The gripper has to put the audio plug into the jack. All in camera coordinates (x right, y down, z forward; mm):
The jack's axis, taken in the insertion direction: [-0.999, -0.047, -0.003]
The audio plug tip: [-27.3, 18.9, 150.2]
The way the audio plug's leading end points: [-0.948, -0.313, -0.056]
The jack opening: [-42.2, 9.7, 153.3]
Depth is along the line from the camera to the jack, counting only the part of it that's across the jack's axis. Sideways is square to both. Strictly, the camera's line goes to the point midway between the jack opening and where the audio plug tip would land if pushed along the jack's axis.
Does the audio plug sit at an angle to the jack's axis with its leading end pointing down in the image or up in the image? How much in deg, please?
Up, 15 deg
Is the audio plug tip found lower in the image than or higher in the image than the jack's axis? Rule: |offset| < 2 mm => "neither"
Lower
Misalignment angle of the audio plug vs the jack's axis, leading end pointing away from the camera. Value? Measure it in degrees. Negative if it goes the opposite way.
-5
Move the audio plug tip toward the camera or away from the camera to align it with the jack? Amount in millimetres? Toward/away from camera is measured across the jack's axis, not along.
Away, 2 mm
